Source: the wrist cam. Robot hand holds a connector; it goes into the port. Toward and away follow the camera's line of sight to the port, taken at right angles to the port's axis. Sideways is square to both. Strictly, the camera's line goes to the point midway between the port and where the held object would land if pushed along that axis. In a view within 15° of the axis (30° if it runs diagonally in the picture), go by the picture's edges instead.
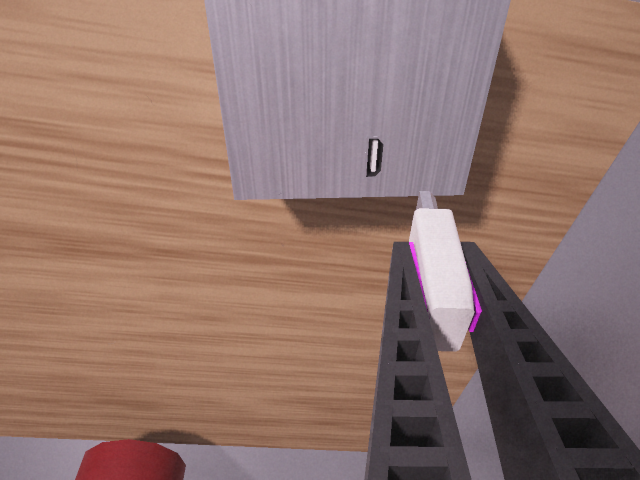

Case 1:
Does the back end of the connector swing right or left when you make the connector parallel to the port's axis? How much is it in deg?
Right, 6°

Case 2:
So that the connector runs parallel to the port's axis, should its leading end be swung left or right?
Left

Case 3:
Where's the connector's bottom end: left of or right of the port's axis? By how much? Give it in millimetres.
Right, 9 mm

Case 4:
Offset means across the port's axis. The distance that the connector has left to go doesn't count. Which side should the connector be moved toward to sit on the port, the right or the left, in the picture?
left

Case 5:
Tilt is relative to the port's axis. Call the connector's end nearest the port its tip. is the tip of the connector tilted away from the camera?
no

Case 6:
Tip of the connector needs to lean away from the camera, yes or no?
Yes

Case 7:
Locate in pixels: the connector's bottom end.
(423, 211)

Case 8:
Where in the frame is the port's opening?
(374, 158)

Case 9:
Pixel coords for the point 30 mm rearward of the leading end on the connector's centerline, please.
(440, 296)

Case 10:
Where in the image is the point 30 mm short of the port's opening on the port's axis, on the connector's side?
(388, 209)

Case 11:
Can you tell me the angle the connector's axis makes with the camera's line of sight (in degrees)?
41°

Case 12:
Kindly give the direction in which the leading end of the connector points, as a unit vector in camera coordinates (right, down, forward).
[0.05, -0.69, 0.72]

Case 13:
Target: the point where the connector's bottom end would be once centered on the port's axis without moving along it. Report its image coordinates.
(391, 218)

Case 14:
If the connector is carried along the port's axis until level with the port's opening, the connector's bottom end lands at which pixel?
(401, 151)
